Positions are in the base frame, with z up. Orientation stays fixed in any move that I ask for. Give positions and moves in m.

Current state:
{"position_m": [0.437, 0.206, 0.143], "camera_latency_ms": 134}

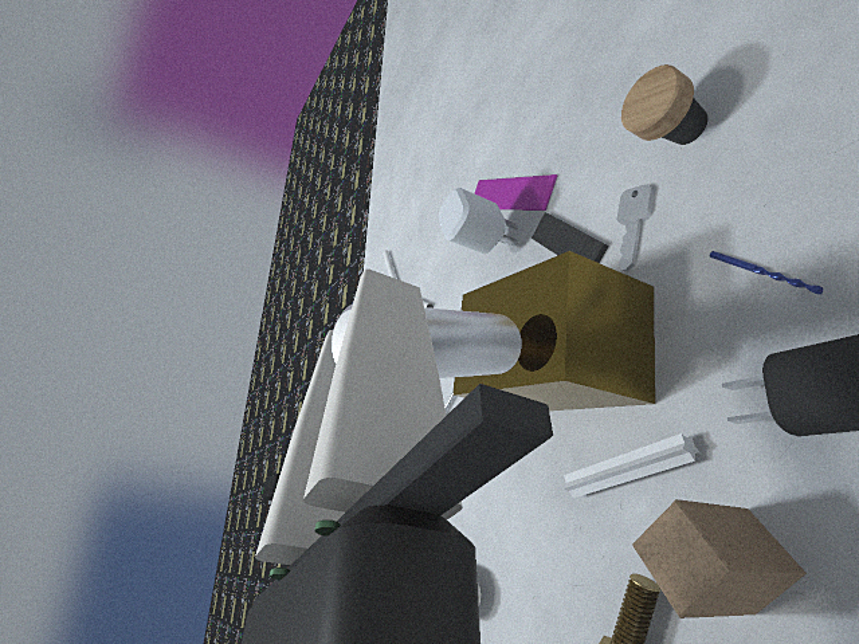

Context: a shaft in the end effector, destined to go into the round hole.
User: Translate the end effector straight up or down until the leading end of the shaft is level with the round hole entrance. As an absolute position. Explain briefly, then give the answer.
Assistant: Now at [0.437, 0.206, 0.143]
Move by [0.000, 0.000, -0.024]
x: 0.437 + 0.000 = 0.437
y: 0.206 + 0.000 = 0.206
z: 0.143 - 0.024 = 0.119
So: [0.437, 0.206, 0.119]
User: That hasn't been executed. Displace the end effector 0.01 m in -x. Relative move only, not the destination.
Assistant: [-0.010, 0.000, 0.000]
